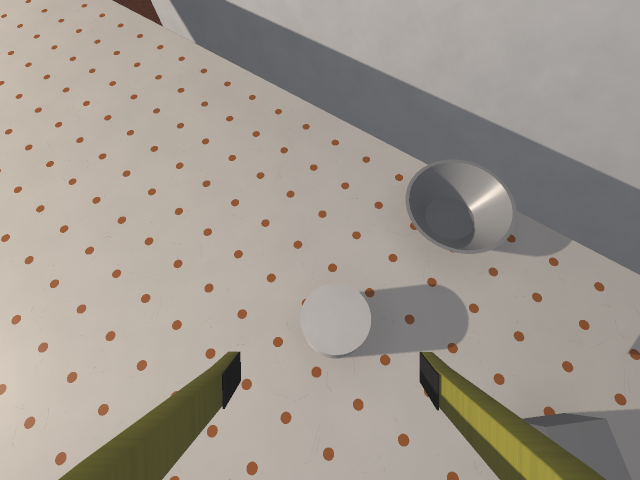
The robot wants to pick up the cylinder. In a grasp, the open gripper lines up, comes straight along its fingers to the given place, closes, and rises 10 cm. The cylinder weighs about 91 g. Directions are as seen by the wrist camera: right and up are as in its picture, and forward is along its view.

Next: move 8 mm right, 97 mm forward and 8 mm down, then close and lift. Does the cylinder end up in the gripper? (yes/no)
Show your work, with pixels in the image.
Open fingertips: (279, 329) and (391, 329)
Their height above the table: 34 mm
Way in: clear.
The fingers overlap it by 10 mm from their tips.
Width at the pads: 56 mm
Once gripped, the pads press on it head-on.
Weight: about 91 g
Center of mass: (335, 321)
The pads can hold that.
Answer: yes

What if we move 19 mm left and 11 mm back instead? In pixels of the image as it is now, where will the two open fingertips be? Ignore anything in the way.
(195, 375) and (386, 376)

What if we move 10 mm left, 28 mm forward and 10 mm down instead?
(235, 364) and (388, 365)

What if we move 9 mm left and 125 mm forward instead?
(264, 311) and (365, 311)

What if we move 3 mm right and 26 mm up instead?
(245, 314) and (424, 314)

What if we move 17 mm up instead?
(240, 332) and (419, 332)

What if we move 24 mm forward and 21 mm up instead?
(251, 313) and (406, 313)

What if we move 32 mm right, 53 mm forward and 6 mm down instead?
(307, 344) and (442, 344)

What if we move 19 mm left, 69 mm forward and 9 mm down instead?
(237, 341) and (362, 341)
